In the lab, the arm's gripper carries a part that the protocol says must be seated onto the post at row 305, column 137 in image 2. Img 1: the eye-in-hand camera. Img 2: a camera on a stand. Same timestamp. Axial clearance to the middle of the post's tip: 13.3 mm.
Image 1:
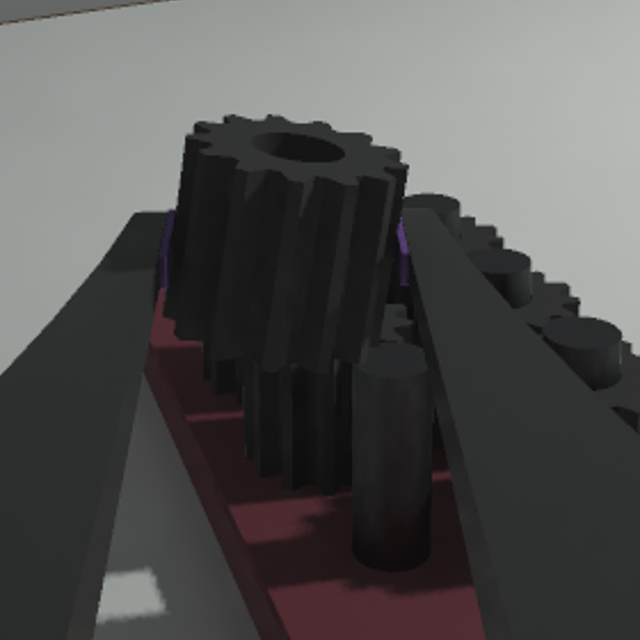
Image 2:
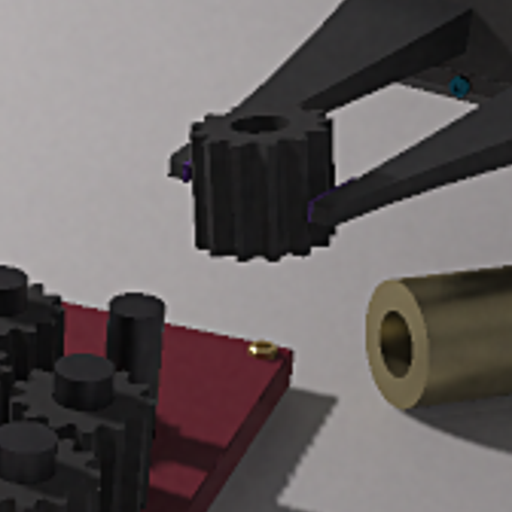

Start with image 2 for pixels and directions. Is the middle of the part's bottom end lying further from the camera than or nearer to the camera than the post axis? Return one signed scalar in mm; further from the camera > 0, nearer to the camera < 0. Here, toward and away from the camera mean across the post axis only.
6
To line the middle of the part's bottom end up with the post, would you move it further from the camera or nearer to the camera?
Nearer
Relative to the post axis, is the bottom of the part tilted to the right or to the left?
Right
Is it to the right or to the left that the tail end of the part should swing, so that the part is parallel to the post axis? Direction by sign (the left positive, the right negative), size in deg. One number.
-8
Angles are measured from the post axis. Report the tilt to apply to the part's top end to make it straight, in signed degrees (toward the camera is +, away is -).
+4°
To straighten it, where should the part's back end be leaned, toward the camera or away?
It should be leaned toward the camera.
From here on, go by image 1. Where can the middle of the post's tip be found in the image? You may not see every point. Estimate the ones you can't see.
(392, 359)
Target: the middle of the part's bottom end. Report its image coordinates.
(271, 324)
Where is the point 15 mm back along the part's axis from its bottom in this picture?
(288, 208)
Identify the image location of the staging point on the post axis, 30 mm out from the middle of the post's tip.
(393, 148)
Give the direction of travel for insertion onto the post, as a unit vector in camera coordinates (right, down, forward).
[0.01, 0.97, 0.23]
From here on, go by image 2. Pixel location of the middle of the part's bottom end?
(264, 238)
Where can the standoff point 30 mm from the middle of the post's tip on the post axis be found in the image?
(148, 161)
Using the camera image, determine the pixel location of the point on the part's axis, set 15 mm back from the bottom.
(261, 163)
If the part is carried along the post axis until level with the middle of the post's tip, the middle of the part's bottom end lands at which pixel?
(258, 300)
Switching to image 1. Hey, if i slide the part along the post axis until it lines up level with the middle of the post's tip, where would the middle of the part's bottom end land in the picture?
(272, 423)
